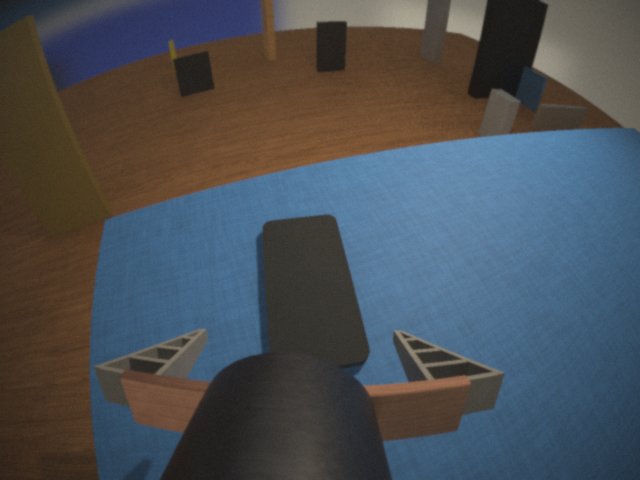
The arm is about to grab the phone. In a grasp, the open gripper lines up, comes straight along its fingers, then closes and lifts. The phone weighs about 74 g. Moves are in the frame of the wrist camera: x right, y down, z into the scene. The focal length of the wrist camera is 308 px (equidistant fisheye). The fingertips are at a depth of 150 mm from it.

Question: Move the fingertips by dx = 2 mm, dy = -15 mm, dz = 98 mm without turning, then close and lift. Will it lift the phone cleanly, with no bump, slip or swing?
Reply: Yes

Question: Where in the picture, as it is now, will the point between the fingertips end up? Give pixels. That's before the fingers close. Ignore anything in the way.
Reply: (308, 282)

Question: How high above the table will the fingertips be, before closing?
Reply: 8 mm

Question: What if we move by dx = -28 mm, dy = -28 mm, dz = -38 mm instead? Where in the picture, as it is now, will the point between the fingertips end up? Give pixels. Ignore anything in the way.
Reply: (217, 295)

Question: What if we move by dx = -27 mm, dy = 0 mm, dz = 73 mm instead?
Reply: (269, 306)
